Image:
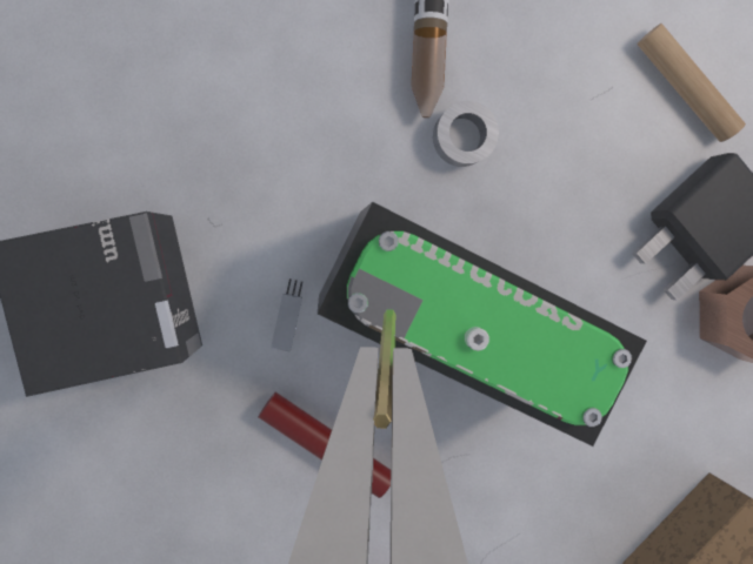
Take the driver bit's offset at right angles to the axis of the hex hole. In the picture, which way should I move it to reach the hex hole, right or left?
right
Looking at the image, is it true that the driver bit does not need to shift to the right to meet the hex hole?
No
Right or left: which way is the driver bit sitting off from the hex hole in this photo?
left
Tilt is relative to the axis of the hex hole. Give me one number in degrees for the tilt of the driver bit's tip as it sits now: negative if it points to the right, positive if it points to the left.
-7°
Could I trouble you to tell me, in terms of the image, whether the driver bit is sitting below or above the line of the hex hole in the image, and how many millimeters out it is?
Above, 10 mm
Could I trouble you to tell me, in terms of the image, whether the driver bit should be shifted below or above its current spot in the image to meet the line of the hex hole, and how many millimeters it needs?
Below, 10 mm
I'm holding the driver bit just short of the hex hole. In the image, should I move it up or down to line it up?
down
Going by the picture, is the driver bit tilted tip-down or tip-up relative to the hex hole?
tip-up
